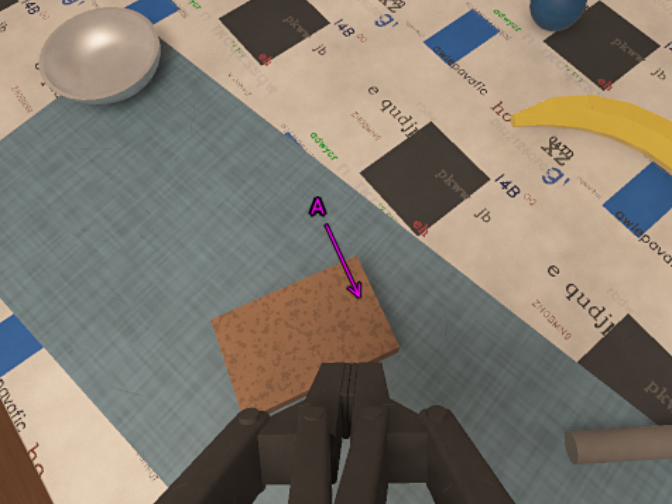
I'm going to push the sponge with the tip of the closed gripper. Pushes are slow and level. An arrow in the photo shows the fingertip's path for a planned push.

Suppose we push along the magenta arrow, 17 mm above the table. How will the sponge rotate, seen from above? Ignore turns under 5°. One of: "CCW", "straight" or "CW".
CW
